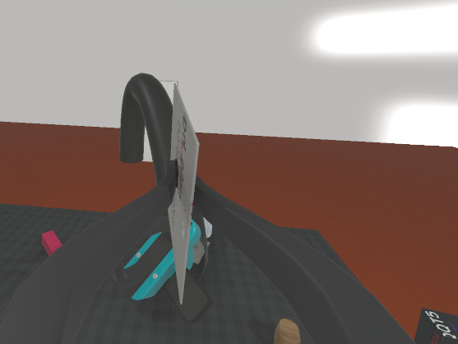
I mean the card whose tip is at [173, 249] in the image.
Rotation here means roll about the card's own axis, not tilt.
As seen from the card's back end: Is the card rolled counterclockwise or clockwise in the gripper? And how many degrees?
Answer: counterclockwise, 7°
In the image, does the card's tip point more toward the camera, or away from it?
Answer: away
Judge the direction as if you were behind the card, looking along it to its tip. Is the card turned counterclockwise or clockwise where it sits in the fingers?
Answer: counterclockwise
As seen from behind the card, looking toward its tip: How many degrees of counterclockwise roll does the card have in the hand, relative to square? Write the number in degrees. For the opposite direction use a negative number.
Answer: 7
